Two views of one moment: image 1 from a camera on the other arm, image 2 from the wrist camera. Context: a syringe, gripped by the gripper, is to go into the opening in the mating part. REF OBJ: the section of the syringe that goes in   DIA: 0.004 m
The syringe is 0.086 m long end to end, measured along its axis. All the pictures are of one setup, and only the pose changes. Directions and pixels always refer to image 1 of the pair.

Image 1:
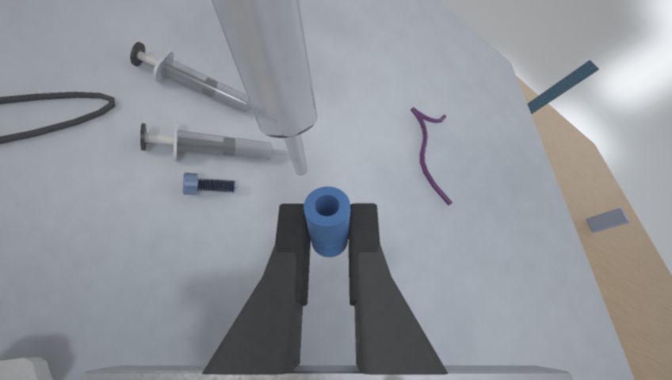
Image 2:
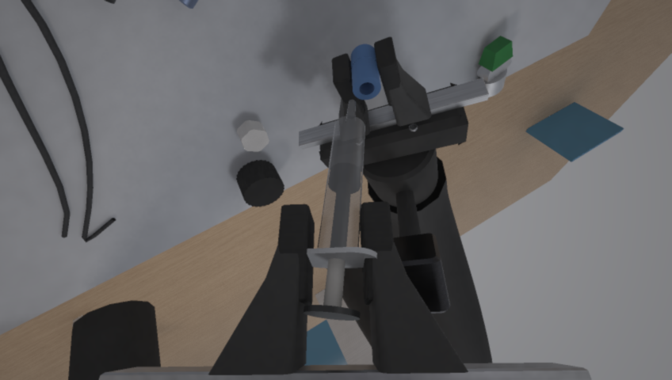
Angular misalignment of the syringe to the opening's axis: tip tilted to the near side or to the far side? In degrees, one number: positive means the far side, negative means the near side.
-7
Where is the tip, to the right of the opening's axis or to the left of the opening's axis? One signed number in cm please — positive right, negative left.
-0.6
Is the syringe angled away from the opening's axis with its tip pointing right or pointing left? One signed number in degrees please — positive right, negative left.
3
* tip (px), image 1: (301, 171)
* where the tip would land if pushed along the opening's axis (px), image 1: (306, 193)

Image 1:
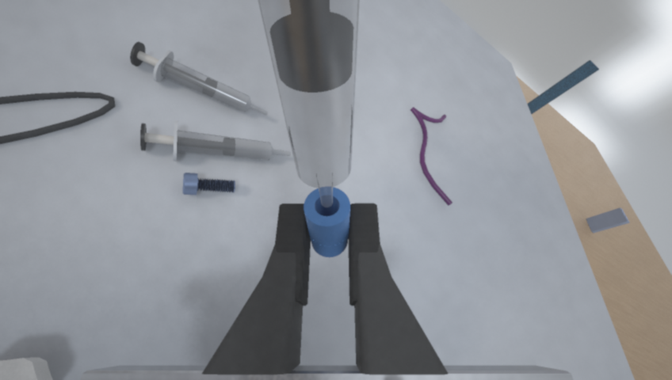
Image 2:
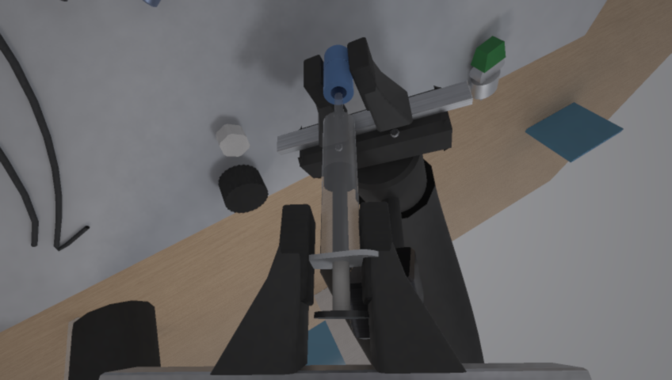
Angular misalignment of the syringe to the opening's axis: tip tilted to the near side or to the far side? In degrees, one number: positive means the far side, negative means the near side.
0
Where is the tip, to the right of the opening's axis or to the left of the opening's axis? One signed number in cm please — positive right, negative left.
0.0
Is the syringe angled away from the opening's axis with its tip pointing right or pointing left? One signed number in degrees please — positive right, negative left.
0
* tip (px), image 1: (326, 202)
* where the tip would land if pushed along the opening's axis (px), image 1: (327, 205)

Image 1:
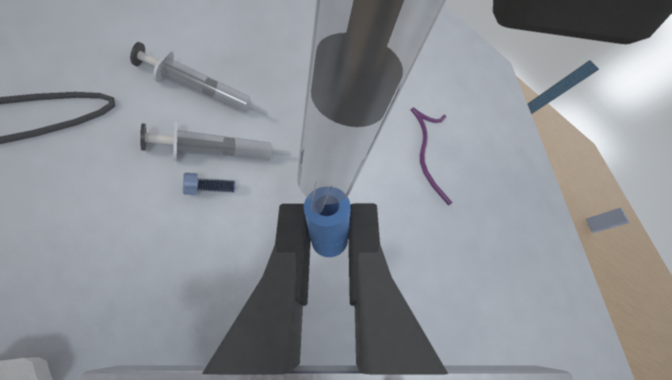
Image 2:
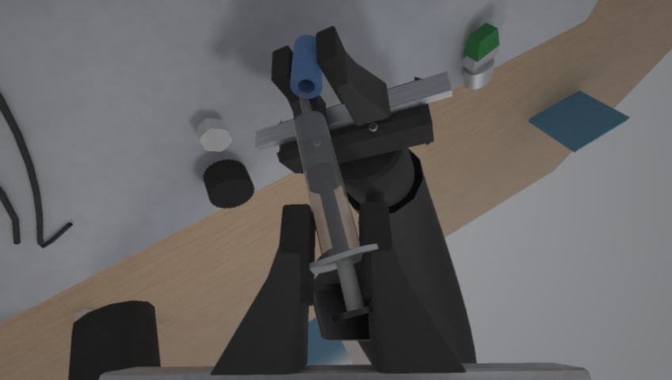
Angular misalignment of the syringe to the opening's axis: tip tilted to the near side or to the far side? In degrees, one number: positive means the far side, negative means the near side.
7
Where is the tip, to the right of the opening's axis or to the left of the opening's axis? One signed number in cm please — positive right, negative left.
-0.3
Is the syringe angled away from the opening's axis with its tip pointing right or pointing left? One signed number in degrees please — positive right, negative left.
-11
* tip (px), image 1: (316, 208)
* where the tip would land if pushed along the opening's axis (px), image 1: (317, 211)

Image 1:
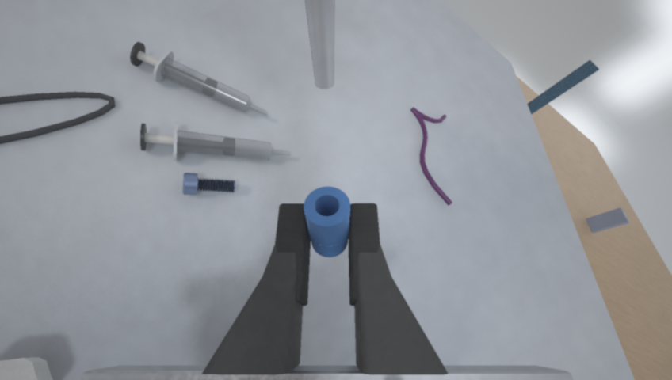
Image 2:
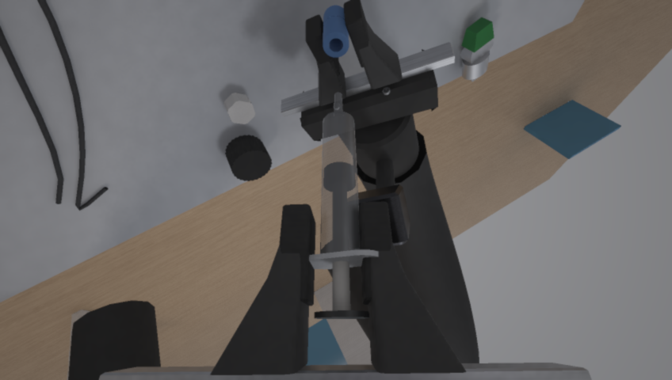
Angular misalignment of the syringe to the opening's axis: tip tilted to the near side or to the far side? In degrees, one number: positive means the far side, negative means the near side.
0
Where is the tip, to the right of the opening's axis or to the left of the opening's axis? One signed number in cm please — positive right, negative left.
0.1
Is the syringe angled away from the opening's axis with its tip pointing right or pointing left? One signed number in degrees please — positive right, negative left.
0
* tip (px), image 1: (324, 83)
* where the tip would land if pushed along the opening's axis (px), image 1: (330, 201)

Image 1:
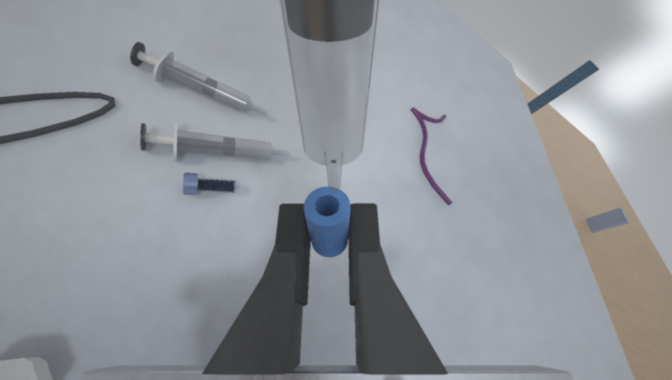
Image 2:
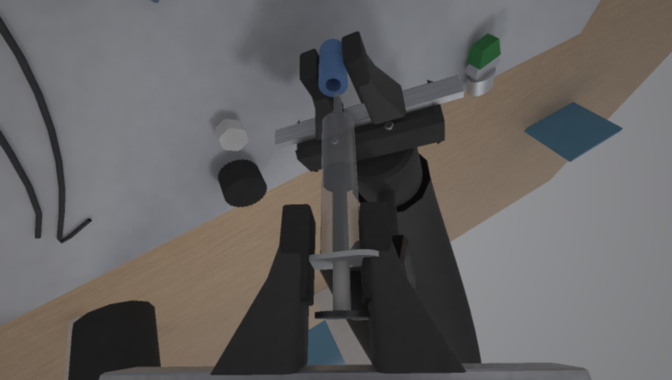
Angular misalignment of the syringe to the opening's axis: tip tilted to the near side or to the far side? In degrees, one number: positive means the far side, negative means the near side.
0
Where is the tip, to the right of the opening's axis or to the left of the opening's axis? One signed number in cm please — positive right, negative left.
0.2
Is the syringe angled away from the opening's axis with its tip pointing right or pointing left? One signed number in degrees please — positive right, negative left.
0
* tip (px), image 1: (334, 186)
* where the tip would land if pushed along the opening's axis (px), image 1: (334, 203)
